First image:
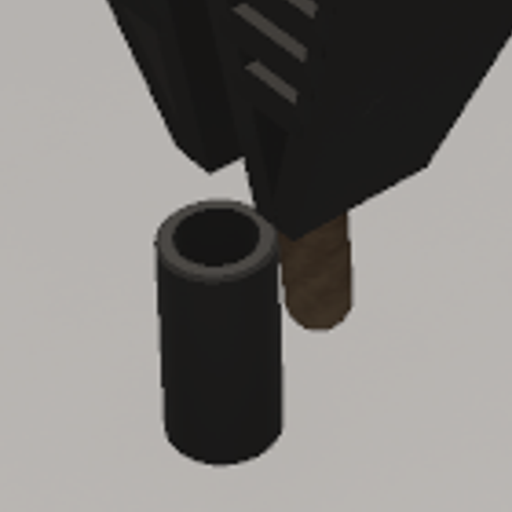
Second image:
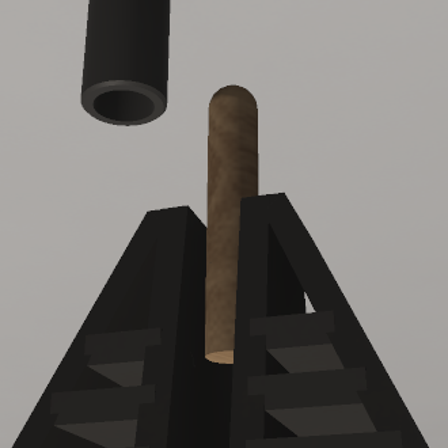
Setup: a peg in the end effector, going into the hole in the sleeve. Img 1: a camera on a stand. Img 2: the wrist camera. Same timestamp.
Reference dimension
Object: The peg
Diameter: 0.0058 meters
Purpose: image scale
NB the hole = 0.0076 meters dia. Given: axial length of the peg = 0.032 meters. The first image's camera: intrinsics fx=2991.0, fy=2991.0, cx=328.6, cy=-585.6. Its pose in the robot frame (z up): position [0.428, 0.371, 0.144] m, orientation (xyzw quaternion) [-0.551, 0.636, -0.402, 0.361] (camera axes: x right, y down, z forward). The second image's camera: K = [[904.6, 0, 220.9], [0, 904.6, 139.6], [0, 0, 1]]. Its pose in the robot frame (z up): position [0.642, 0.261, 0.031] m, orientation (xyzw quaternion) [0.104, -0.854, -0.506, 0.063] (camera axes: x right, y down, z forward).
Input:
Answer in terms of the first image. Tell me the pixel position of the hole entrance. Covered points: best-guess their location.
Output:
x=216, y=236
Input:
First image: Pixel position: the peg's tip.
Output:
x=320, y=321
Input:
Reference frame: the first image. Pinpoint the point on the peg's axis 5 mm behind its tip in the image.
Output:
x=316, y=273
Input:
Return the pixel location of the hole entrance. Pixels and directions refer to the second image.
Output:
x=123, y=106
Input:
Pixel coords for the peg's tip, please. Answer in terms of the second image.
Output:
x=233, y=88
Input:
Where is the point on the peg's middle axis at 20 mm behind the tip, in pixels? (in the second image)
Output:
x=232, y=248
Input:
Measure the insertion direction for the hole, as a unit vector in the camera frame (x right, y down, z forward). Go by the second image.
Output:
[0.00, -0.88, 0.48]
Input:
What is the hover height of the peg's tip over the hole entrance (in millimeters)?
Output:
0.2
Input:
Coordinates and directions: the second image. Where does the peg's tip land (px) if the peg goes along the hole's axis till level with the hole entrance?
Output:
x=233, y=87
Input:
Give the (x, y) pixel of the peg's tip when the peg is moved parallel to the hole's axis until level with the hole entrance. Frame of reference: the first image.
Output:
x=320, y=323
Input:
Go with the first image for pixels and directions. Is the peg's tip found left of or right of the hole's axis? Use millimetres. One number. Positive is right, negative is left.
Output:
8.5
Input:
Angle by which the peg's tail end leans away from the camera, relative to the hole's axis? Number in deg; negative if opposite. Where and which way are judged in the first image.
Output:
0
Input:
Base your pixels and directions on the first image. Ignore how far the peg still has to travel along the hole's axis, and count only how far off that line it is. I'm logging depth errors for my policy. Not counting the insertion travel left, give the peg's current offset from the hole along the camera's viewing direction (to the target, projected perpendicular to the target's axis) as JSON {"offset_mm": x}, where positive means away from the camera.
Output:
{"offset_mm": -11.2}
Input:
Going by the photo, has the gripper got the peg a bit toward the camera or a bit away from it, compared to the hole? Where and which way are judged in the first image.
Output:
A bit toward the camera, 11.2 mm.
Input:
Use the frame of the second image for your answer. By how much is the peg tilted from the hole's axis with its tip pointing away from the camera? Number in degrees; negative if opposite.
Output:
-2
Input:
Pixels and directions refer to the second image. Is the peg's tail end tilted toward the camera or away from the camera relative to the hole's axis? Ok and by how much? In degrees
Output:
2° away
